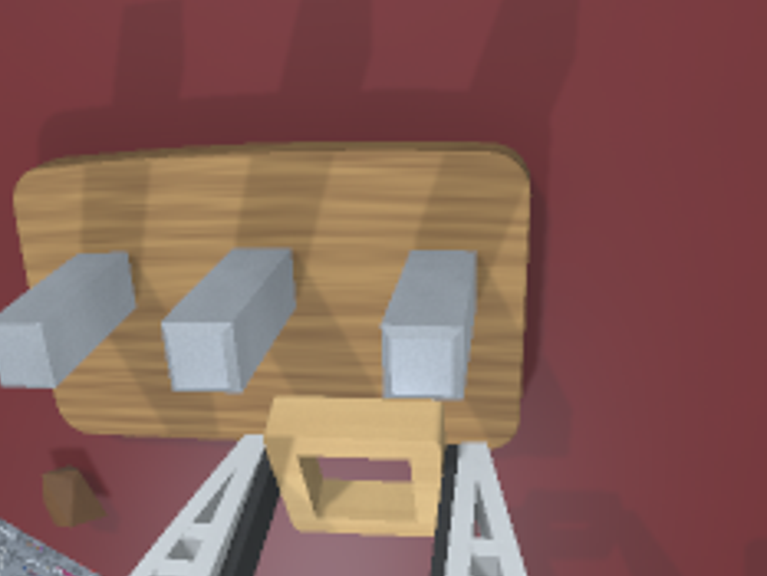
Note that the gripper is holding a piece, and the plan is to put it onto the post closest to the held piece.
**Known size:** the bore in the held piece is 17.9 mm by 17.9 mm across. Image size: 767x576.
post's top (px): [421, 367]
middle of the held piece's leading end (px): [366, 450]
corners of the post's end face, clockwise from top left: [389, 338], [452, 340], [452, 396], [391, 394]
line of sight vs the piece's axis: 54 degrees
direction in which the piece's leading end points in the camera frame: [0.01, -0.78, 0.62]
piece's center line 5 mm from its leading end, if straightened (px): [360, 467]
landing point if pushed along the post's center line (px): [391, 368]
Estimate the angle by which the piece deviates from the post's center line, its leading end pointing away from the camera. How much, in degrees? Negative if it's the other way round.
-19
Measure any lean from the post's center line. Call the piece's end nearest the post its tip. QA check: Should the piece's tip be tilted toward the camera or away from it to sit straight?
The tip should be tilted 19° away from the camera.
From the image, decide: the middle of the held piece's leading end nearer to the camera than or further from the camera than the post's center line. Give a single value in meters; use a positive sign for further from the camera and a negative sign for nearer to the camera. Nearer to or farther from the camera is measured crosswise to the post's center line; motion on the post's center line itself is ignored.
0.002
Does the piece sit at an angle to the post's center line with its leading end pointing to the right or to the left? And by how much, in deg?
left, 6 degrees
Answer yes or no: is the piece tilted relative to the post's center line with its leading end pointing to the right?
no
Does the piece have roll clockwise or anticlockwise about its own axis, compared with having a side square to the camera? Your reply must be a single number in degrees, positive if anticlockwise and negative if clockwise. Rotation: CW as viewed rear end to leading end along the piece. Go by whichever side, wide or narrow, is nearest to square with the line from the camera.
12
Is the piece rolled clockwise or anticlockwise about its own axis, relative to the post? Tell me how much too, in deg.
0 degrees
